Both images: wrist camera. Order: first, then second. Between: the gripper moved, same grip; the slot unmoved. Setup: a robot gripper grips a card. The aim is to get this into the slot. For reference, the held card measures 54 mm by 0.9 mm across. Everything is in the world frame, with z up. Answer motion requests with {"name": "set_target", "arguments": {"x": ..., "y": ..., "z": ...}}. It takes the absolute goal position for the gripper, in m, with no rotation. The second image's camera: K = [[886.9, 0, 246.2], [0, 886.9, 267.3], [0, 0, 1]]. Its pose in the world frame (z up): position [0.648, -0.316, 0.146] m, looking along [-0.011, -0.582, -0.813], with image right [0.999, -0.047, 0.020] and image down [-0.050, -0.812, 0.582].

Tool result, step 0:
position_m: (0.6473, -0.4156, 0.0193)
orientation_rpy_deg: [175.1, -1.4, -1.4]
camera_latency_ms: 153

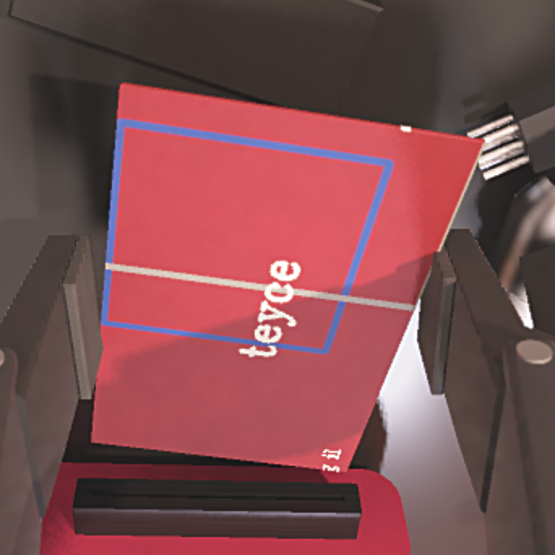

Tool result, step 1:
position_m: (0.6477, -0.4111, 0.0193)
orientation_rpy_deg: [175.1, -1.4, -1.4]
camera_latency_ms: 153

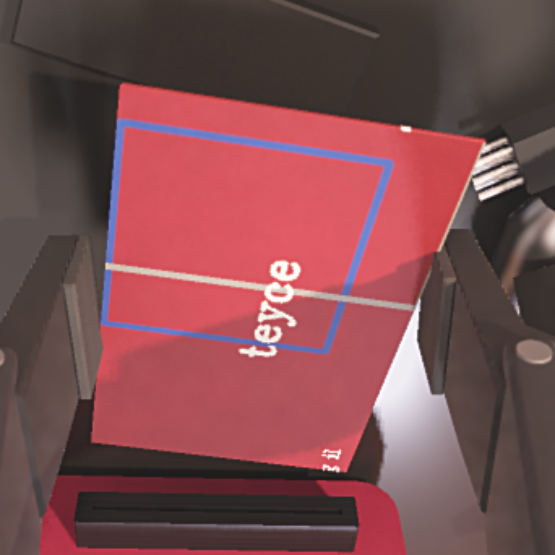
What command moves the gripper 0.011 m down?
{"name": "set_target", "arguments": {"x": 0.6477, "y": -0.4111, "z": 0.0083}}
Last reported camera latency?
153 ms
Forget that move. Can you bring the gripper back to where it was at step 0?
{"name": "set_target", "arguments": {"x": 0.6473, "y": -0.4156, "z": 0.0193}}
